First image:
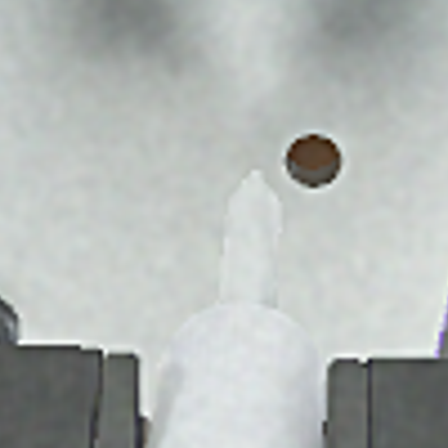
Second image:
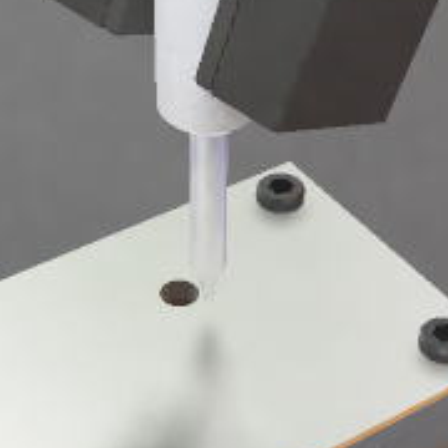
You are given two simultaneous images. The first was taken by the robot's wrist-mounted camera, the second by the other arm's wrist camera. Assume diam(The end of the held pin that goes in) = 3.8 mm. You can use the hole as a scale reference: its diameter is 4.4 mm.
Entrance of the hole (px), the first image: [313, 161]
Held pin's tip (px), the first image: [256, 173]
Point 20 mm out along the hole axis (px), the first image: [323, 310]
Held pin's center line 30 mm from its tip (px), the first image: [239, 404]
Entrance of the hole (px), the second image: [179, 293]
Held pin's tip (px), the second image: [208, 300]
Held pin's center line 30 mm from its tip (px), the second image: [208, 81]
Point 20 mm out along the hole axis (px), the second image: [179, 149]
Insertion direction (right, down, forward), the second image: [-0.01, 0.77, 0.64]
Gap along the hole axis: 1.7 mm
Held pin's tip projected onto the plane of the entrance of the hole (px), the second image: [208, 312]
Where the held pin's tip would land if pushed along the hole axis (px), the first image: [256, 161]
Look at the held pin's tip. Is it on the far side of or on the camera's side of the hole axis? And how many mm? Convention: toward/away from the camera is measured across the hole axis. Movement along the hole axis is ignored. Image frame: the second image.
Camera's side, 3.0 mm
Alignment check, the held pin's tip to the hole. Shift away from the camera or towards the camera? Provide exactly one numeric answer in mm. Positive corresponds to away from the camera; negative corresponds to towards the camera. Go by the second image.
3.0
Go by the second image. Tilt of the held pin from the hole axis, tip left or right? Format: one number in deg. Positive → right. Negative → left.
1
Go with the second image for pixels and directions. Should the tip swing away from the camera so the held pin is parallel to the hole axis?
No
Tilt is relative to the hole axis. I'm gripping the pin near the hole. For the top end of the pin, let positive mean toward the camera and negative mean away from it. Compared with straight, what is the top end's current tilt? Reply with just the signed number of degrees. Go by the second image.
3
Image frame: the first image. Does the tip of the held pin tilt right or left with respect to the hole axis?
Right
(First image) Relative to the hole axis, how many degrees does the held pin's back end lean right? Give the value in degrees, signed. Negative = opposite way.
-2
